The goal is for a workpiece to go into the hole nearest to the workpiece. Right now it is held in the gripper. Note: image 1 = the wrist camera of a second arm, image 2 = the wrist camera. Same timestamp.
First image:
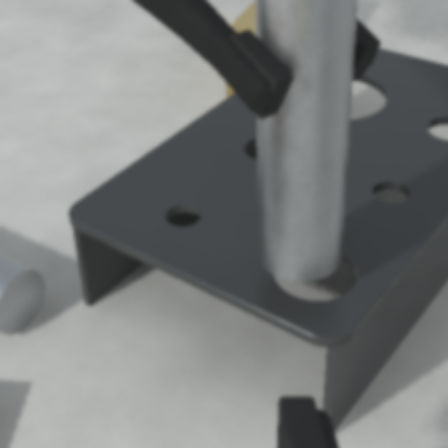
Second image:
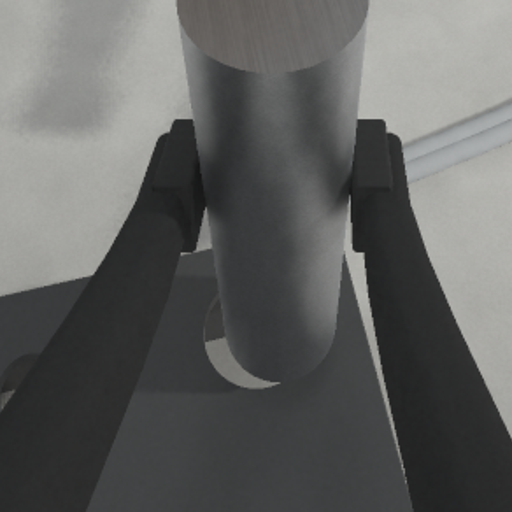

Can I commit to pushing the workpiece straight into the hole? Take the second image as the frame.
No. Move the workpiece 5 mm left and 2 mm farther from the camera. Then push it straight in.
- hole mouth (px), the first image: [315, 271]
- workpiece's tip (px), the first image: [300, 254]
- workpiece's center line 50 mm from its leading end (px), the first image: [303, 104]
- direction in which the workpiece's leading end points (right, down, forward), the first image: [0.06, 0.83, 0.55]
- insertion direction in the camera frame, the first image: [0.05, 0.82, 0.56]
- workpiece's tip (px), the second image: [280, 320]
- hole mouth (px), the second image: [259, 326]
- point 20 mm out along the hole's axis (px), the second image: [256, 289]
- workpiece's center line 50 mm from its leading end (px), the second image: [278, 211]
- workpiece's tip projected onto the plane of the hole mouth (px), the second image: [280, 335]
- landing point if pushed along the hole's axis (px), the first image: [299, 276]
